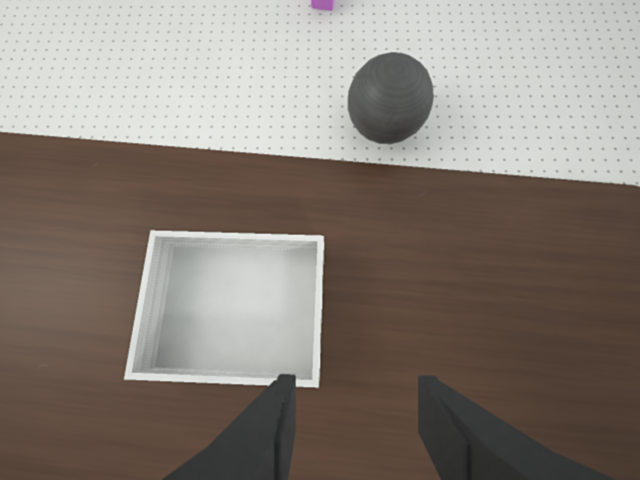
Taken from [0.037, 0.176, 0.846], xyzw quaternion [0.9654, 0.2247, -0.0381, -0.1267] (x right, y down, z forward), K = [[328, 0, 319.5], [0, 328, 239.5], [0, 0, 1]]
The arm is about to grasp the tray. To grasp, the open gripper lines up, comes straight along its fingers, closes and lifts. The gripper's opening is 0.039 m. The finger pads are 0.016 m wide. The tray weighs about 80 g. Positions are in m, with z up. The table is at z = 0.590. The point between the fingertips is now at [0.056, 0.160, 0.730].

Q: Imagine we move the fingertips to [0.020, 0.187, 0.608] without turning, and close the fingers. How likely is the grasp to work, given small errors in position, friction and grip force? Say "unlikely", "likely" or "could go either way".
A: likely

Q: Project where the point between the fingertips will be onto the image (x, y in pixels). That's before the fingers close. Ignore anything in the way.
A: [310, 303]

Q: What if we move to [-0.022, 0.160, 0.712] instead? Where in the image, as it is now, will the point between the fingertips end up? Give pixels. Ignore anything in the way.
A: [176, 299]

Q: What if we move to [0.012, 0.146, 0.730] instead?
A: [215, 379]

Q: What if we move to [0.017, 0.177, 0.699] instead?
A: [285, 307]

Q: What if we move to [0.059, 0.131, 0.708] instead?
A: [323, 472]
